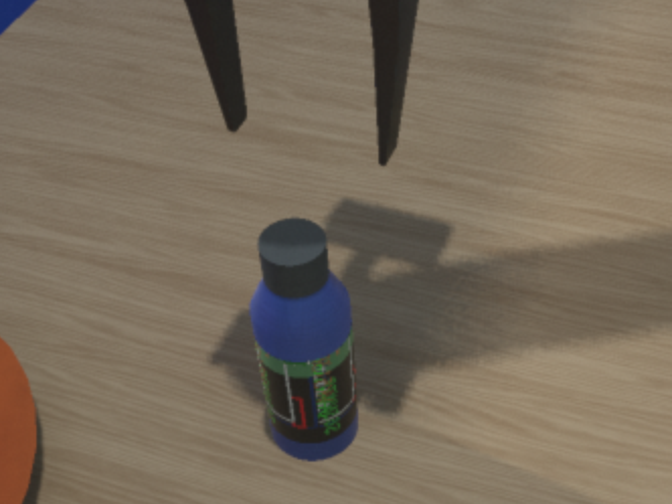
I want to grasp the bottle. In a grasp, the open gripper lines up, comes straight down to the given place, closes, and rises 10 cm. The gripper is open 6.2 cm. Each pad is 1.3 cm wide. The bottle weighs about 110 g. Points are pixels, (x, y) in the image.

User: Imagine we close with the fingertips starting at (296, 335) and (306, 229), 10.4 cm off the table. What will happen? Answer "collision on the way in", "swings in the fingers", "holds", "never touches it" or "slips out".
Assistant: holds
